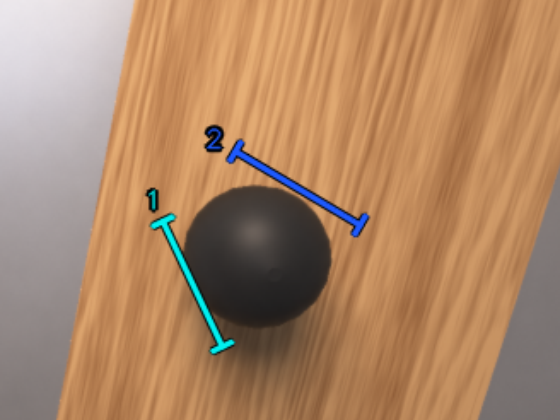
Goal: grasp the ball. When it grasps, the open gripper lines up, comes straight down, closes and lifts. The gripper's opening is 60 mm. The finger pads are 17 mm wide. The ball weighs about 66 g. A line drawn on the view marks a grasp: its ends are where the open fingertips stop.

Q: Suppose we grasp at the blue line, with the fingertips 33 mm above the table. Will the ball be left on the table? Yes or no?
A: Yes
